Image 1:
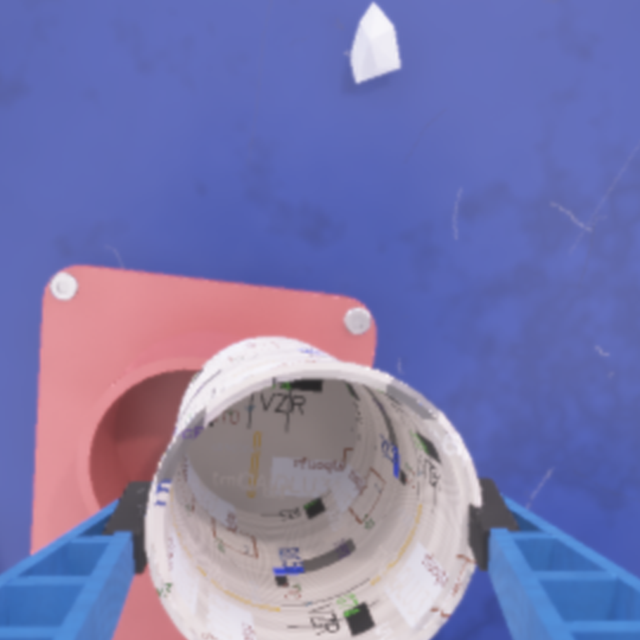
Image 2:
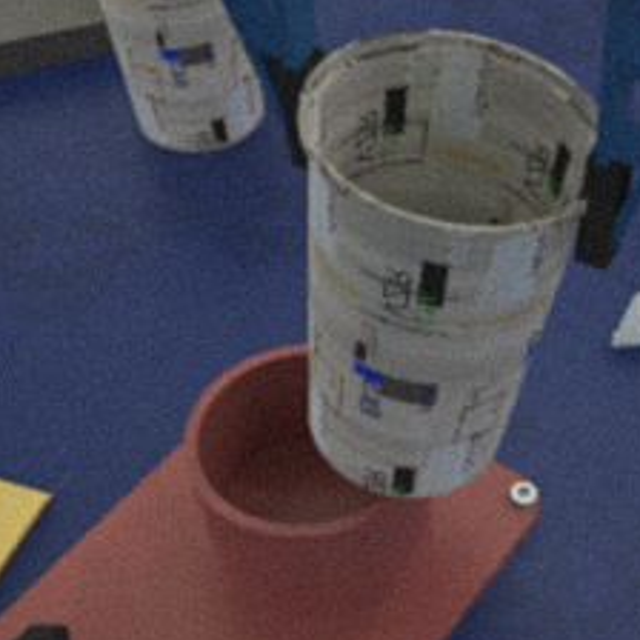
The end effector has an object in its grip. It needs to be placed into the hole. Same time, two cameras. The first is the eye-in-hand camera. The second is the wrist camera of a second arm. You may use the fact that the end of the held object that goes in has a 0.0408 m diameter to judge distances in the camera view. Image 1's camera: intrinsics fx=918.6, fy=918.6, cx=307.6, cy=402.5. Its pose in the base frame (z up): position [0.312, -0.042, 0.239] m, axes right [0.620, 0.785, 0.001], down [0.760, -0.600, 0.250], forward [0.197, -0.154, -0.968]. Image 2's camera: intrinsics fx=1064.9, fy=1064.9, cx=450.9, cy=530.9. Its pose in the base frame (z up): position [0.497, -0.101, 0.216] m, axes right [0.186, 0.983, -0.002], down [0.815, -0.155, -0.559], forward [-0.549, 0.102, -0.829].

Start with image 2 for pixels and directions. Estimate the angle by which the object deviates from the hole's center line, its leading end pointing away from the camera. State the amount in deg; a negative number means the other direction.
1.3

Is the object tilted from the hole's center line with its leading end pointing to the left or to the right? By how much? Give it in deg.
Left, 8.6°

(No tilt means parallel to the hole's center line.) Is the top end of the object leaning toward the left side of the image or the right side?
Right side
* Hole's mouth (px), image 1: [192, 469]
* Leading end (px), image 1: [270, 427]
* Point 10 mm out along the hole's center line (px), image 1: [186, 484]
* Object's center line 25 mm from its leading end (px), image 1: [282, 454]
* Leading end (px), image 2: [406, 419]
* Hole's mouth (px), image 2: [307, 433]
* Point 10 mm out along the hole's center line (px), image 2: [302, 403]
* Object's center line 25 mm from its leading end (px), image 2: [420, 337]
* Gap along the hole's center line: 3.2 mm
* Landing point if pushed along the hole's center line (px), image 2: [406, 429]
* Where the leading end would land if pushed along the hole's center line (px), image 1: [271, 423]

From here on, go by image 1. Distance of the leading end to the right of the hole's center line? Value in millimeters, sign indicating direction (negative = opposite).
14.6

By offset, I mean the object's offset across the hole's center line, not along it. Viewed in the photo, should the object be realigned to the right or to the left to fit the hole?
Left

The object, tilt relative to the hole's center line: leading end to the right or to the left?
Left

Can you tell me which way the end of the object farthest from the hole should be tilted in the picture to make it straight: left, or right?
Left
